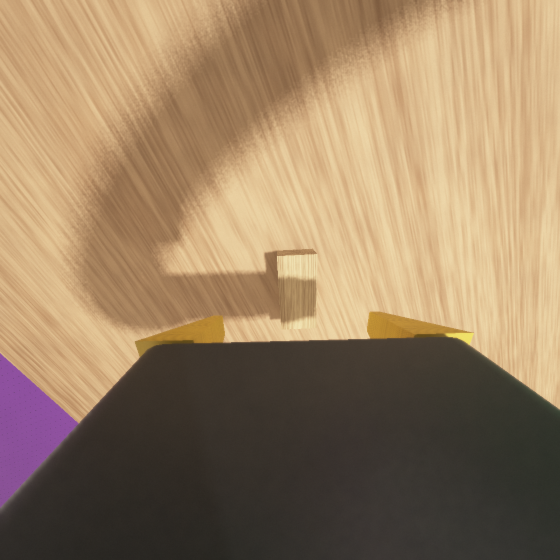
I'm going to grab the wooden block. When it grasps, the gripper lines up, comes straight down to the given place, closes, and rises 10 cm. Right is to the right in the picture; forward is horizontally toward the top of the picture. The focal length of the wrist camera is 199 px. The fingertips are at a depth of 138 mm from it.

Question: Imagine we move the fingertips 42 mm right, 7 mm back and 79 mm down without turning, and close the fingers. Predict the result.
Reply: A finger hits the wooden block on the way in.

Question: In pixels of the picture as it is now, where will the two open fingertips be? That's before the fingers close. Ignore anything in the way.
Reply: [281, 289] and [374, 287]

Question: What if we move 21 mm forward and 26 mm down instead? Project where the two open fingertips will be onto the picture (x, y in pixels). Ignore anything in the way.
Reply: [229, 283] and [358, 279]

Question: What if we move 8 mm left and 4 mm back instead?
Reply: [213, 329] and [356, 325]

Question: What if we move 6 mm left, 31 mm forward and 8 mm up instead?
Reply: [205, 288] and [370, 284]

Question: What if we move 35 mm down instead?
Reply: [234, 302] and [350, 299]

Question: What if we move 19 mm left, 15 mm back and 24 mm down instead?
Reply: [209, 324] and [330, 321]

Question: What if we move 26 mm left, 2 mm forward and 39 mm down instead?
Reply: [204, 298] and [319, 295]

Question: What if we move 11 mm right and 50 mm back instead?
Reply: [243, 380] and [372, 377]

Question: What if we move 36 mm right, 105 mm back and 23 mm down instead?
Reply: [276, 404] and [378, 401]
